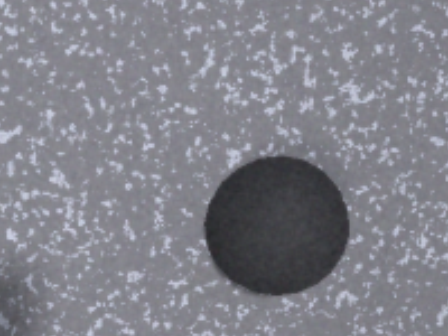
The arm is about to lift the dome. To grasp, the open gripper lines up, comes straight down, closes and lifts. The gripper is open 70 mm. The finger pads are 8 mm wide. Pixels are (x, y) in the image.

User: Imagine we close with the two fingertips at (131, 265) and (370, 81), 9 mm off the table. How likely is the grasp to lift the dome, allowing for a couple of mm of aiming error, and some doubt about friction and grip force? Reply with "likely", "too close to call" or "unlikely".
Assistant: unlikely
